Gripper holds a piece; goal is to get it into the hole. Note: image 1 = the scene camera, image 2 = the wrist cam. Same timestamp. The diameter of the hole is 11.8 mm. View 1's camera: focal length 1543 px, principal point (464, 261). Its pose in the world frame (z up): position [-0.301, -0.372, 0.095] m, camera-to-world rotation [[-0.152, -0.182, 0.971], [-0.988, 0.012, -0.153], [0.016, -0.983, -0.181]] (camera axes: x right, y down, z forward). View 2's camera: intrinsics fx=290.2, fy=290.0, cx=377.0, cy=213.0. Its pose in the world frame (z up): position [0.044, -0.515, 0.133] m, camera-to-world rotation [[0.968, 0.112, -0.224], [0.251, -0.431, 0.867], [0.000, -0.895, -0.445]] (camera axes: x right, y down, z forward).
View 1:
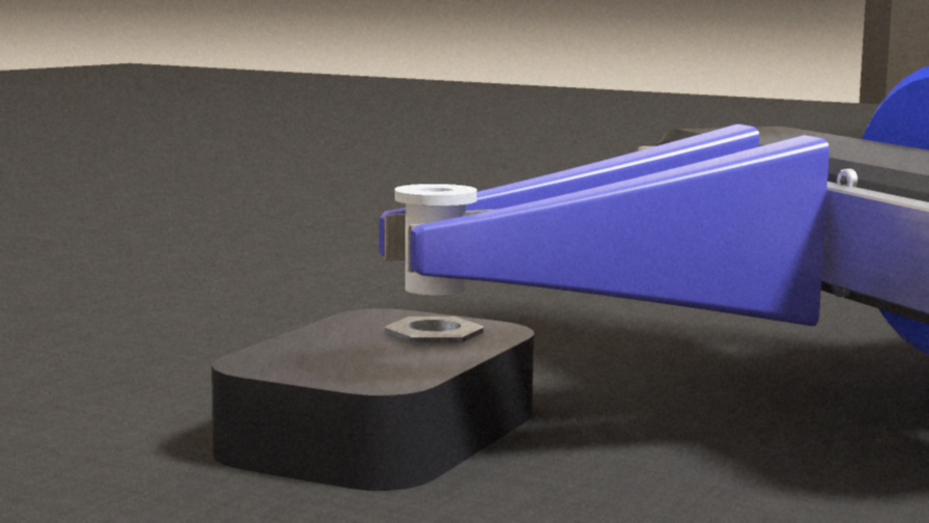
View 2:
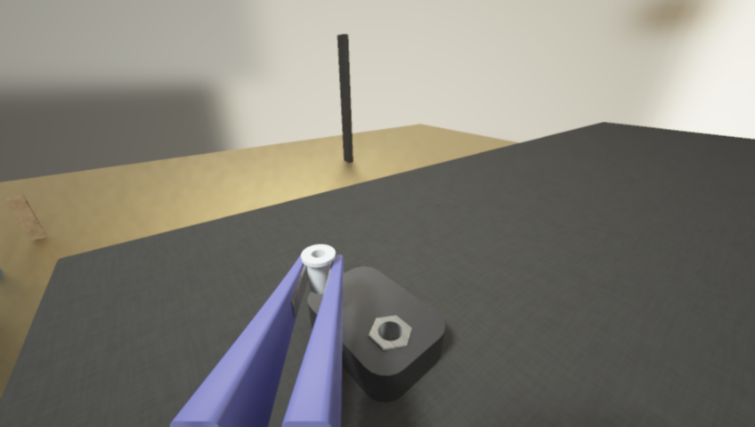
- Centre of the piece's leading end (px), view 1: (435, 289)
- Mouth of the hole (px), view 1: (434, 325)
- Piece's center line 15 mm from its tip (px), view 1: (435, 212)
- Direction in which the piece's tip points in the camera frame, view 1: [-0.01, 0.99, 0.17]
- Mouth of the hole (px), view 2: (390, 330)
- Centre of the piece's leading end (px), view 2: (321, 286)
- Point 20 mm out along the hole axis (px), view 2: (391, 298)
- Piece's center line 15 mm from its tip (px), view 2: (319, 261)
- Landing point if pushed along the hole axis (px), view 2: (323, 309)
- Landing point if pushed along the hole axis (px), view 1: (434, 367)
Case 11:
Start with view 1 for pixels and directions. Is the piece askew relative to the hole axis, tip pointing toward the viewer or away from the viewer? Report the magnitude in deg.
Toward, 1°
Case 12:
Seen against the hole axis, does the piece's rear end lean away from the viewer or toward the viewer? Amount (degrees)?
Away, 1°
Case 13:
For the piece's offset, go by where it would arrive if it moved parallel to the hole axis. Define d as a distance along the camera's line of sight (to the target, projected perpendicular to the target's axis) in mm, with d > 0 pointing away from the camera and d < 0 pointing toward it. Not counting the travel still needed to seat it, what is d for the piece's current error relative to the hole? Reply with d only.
-36.8
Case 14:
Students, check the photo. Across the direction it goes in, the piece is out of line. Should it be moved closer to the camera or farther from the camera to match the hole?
Farther
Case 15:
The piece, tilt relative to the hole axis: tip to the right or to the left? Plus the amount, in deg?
0°
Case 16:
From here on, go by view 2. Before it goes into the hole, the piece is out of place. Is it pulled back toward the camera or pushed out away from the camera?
Pushed out
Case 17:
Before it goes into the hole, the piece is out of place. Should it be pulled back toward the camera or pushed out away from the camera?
Pulled back
